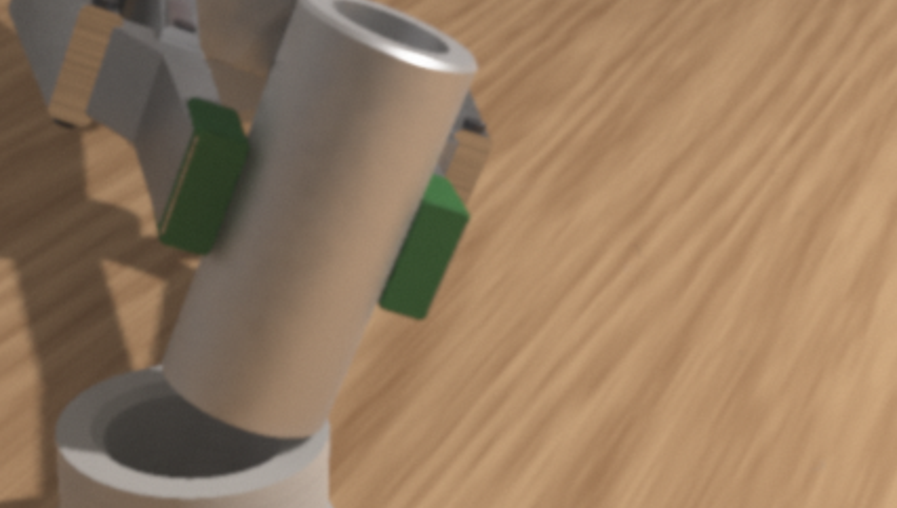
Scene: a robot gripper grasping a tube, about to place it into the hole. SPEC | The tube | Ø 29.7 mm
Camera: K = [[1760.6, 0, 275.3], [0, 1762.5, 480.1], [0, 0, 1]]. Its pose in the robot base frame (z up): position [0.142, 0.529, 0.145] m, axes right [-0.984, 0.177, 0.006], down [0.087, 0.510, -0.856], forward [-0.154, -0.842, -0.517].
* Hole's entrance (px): x=192, y=426
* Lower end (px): x=244, y=390
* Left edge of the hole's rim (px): x=102, y=427
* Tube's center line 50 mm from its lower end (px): x=352, y=121
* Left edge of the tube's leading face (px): x=161, y=364
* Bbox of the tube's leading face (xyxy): [161, 346, 324, 437]
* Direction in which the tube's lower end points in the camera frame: [-0.35, 0.83, 0.43]
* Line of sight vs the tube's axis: 67°
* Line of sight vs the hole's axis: 61°
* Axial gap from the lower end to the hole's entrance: 7 mm
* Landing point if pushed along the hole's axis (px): x=244, y=424
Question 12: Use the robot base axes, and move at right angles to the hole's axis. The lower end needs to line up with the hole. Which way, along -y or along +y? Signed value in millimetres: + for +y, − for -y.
-1
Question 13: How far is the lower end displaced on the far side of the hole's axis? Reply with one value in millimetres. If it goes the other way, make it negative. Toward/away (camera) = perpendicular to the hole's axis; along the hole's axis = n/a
0
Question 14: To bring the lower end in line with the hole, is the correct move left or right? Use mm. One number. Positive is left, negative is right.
9
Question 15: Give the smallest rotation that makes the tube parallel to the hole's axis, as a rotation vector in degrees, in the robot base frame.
[0, 21, 0]
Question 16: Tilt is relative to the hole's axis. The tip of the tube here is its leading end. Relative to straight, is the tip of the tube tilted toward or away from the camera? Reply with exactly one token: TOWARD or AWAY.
TOWARD
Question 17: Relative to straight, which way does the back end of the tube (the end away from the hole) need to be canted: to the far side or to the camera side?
Camera side
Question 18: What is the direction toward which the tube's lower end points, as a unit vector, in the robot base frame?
[0.35, 0.00, -0.94]
